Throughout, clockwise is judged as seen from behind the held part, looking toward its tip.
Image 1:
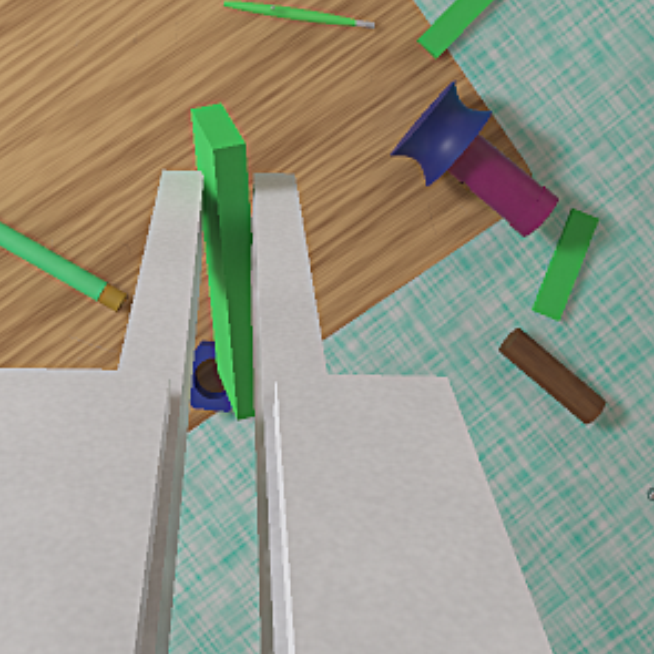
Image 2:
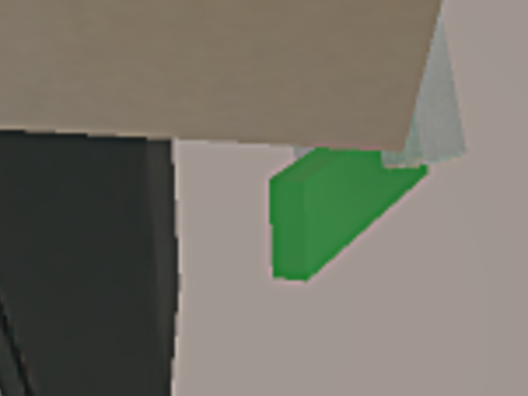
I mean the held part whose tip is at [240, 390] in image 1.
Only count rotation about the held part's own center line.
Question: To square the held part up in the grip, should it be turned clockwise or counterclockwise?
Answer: Clockwise
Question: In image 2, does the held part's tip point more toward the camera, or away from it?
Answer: Toward
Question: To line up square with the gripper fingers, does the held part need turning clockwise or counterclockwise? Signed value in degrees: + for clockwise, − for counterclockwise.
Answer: 17
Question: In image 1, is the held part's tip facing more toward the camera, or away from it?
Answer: Away
